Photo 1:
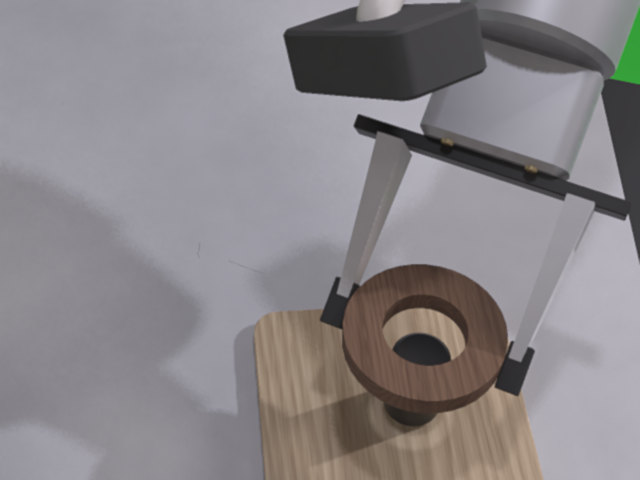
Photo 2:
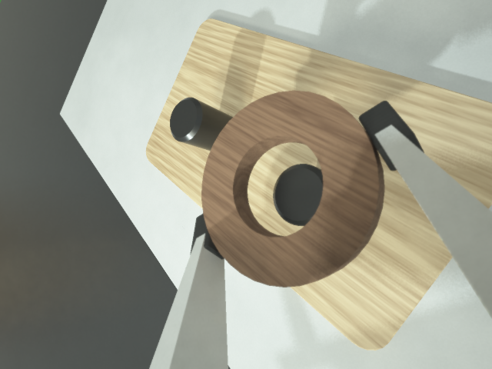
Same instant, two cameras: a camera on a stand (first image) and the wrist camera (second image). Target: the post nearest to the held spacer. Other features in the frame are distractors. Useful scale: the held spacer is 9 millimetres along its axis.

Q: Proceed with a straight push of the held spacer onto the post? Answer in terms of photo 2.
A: Yes. It's lined up and straight, so slide it straight on.
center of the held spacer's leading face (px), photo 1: [422, 342]
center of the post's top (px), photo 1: [421, 354]
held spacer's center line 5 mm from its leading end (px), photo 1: [424, 335]
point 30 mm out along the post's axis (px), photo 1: [431, 311]
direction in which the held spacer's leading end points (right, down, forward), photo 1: [-0.04, 0.63, 0.78]
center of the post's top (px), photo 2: [298, 194]
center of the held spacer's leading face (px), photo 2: [286, 188]
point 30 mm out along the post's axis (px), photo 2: [255, 185]
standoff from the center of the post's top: 9.5 mm
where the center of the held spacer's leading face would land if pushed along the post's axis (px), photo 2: [298, 191]
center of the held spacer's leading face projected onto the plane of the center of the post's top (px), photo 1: [419, 356]
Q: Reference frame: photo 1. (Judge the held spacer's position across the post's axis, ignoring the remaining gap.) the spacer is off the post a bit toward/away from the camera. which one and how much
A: toward, 0.9 mm
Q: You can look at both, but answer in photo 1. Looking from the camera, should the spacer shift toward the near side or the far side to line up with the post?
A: Far side
